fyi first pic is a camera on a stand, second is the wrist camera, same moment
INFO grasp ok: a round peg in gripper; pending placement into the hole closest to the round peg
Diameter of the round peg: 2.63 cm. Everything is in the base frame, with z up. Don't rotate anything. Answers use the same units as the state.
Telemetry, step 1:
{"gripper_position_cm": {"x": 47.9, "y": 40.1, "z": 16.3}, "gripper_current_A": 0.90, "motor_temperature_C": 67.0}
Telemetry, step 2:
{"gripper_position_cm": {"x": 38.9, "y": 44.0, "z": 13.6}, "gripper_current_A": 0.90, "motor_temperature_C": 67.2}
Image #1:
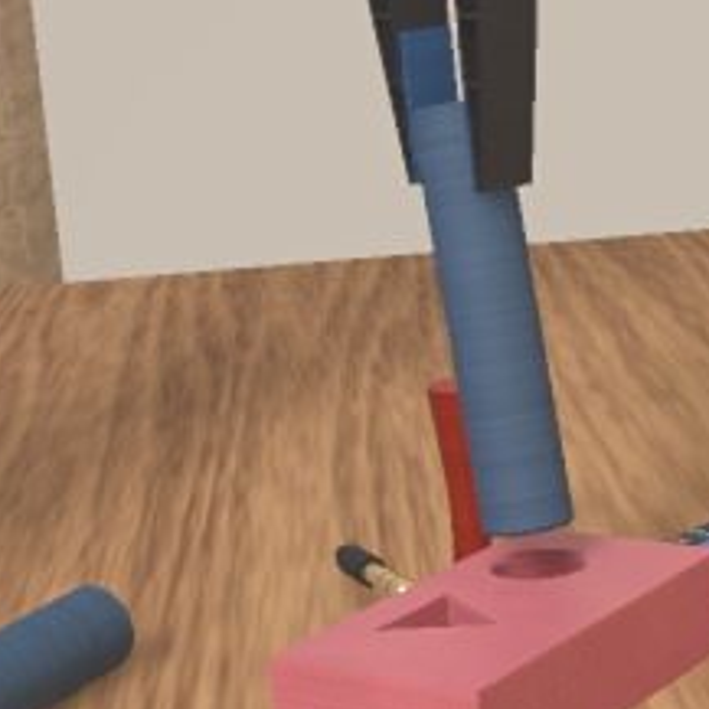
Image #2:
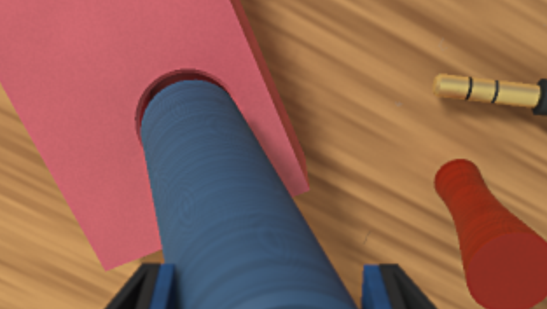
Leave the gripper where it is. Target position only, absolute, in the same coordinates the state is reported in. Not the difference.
{"x": 38.9, "y": 44.0, "z": 13.6}
